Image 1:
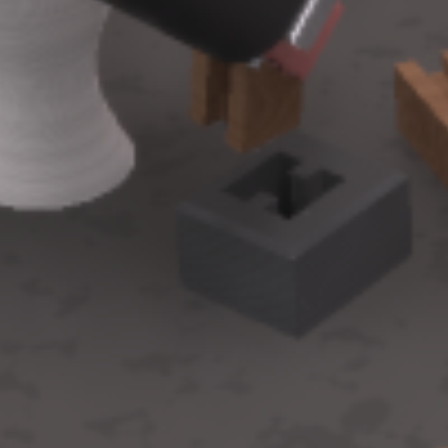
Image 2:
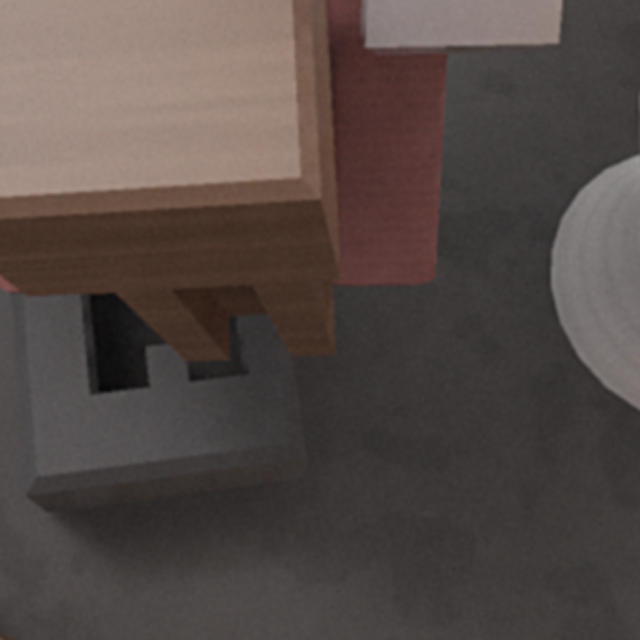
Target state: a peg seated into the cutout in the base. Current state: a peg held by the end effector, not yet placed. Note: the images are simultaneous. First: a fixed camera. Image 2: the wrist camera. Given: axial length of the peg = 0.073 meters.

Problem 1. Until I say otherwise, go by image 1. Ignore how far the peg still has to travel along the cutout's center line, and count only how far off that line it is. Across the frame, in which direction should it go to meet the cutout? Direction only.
right
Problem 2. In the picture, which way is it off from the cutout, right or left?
left
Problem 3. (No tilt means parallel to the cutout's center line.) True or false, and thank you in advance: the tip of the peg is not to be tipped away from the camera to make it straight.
True
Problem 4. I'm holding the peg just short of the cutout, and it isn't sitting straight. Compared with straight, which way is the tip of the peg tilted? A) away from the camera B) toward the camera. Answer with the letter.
A
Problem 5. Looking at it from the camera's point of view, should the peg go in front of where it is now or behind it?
front
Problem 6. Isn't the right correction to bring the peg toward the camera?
Yes
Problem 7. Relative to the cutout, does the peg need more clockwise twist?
No.
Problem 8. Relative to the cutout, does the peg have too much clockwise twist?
Yes.
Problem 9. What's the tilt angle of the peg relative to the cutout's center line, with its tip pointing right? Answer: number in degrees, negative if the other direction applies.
-7
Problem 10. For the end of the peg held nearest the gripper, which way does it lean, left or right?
right
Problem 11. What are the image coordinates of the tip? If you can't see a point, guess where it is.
(244, 125)
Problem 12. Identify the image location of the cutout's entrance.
(283, 184)
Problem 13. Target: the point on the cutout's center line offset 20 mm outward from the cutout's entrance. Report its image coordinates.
(277, 100)
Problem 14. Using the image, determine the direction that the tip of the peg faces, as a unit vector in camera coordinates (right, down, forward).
[-0.06, 0.77, 0.64]
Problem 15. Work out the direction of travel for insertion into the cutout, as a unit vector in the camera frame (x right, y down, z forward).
[0.07, 0.81, 0.58]
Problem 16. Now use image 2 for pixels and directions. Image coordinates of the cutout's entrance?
(160, 306)
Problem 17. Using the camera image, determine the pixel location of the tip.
(259, 286)
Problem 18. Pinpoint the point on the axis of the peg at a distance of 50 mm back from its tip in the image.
(182, 143)
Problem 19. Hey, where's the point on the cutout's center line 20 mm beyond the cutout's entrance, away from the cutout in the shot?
(151, 259)
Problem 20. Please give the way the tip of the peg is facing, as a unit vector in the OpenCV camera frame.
[0.14, 0.33, 0.93]
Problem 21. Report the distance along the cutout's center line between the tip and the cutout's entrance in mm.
9 mm
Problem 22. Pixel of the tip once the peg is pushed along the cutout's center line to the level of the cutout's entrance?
(257, 307)
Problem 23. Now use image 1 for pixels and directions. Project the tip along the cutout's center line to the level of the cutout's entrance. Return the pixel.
(247, 164)
